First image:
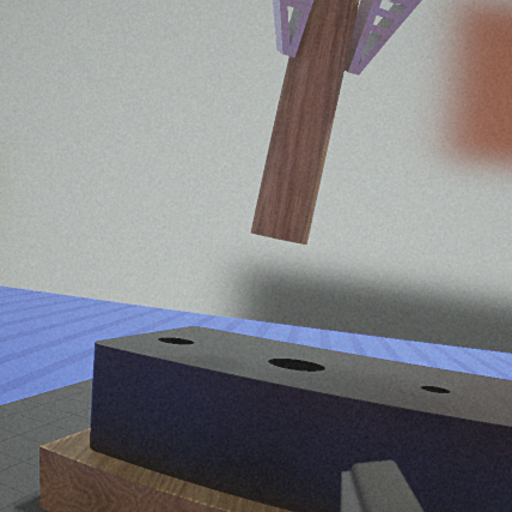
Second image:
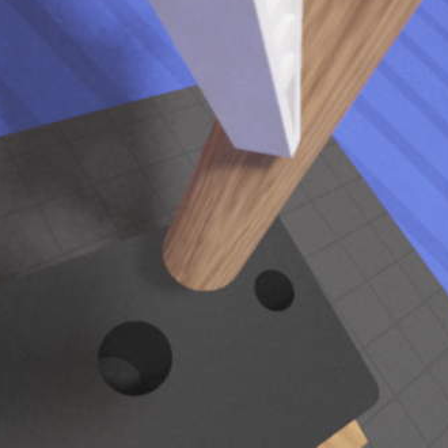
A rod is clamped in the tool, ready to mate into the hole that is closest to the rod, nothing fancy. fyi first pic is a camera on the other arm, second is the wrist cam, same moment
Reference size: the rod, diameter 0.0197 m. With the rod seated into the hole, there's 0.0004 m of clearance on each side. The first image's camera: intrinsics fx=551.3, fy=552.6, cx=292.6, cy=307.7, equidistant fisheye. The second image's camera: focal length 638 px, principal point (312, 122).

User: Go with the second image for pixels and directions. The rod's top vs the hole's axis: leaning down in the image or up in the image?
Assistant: down
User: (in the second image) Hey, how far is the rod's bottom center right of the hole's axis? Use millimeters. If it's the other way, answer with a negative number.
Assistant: 3.2
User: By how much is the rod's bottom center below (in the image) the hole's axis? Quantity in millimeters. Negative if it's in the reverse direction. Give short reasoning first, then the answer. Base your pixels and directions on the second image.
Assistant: Bottom at (203, 252), hole at (136, 357)
Gap along the axis ≈ 43.0 mm
Pushed straight in, it lands at (154, 317)
Its miss has a component of 42.7 px up in the image
Scale that way ≈ 3.52 px/mm
Offset = 42.7 / 3.52 = 12.1 mm
=> -12.1
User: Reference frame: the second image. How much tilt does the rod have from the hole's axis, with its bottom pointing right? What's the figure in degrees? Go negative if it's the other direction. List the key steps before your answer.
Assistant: Bottom at (203, 252)
50 mm back along its center line: (265, 137)
If it were straight, that would be at (290, 136)
The difference has a component of 24.4 px left
At about 5.07 px/mm, that's 24.4 / 5.07 = 4.8 mm
Its top leans asin(4.8 / 50) = 6° that way, so its bottom points right
=> 6
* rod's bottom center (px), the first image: (278, 238)
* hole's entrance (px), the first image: (296, 364)
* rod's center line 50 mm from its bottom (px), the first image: (309, 97)
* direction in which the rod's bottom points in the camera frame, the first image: [-0.21, 0.97, 0.15]
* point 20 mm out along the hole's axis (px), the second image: (156, 331)
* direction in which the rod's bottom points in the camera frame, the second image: [-0.36, 0.58, 0.73]
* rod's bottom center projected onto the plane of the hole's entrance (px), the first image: (263, 363)
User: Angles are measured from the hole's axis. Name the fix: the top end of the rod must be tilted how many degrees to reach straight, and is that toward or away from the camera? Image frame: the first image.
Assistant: 3 degrees away from the camera
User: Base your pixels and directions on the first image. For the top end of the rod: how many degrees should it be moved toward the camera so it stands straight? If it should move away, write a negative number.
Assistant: -3°
